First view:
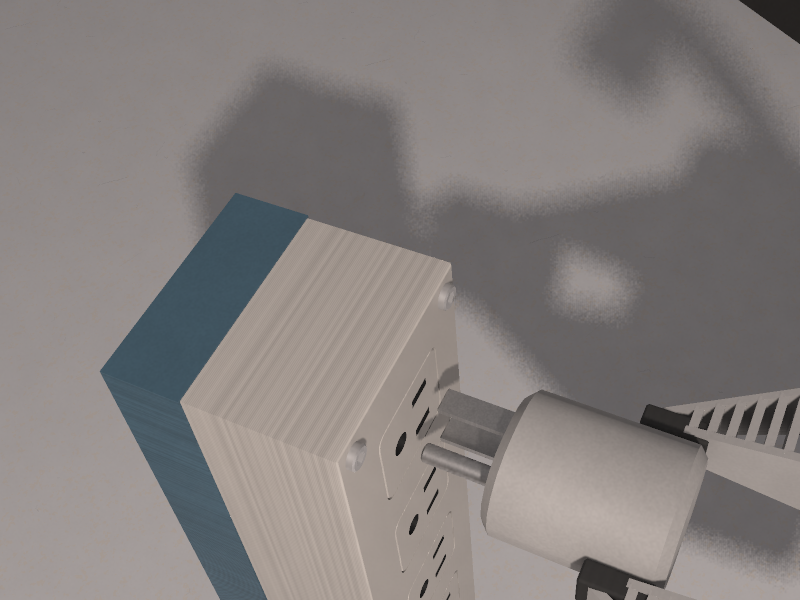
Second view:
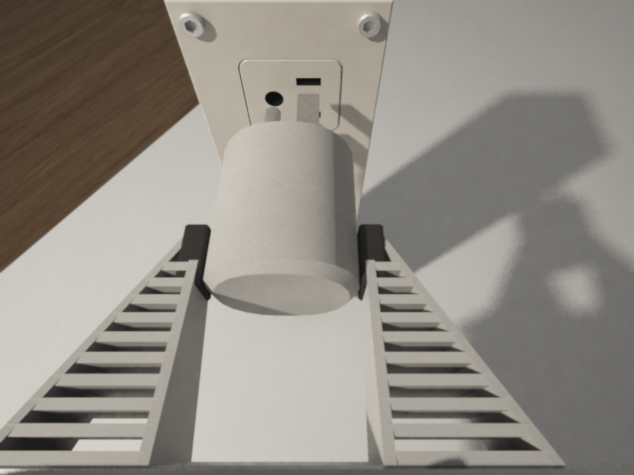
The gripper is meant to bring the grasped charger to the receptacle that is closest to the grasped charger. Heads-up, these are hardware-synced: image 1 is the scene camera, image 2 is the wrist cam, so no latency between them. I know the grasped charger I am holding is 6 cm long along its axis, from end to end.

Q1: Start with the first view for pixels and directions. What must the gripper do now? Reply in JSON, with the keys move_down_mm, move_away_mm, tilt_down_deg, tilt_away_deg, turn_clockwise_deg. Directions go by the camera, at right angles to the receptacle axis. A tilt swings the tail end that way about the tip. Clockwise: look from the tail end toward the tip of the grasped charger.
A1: {"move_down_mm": 0.2, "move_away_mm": 0.2, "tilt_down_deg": 0, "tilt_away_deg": 0, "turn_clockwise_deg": 0}

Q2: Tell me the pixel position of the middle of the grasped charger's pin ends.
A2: [434, 431]

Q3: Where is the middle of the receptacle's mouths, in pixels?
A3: [411, 424]

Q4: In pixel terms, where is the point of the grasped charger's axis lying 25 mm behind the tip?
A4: [534, 468]

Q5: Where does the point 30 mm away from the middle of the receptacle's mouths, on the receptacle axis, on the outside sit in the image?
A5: [529, 468]

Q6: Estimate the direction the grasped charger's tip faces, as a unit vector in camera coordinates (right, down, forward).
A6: [-0.90, -0.30, 0.33]

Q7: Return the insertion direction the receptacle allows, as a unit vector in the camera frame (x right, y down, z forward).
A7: [-0.90, -0.30, 0.33]

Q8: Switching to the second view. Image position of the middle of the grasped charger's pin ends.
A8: [292, 111]

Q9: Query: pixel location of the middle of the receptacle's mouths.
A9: [292, 99]

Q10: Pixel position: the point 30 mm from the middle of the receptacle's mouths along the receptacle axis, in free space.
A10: [288, 173]

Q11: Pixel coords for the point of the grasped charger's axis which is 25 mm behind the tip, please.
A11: [288, 176]

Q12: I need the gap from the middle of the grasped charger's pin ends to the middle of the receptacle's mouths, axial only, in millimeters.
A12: 6.0

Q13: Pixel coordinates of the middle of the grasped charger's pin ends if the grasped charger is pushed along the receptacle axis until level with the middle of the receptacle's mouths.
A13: [293, 98]

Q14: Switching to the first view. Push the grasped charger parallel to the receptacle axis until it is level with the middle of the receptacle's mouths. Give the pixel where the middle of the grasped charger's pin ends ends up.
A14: [411, 423]

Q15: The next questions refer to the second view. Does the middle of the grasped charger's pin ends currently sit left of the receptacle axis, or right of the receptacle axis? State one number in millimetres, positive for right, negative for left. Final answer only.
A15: 0.1
